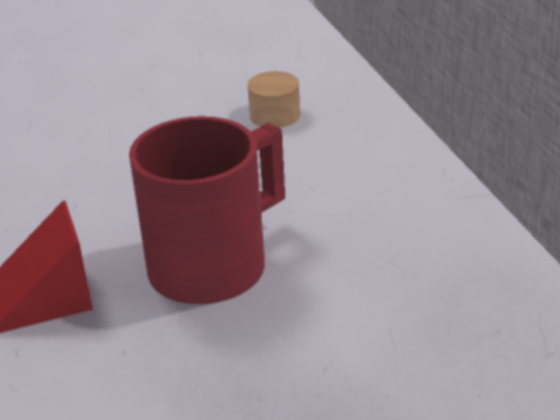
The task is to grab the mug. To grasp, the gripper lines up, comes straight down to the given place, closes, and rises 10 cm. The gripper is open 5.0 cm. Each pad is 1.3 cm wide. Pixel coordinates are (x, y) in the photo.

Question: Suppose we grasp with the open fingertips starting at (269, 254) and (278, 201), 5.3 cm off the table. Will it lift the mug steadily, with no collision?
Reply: No.
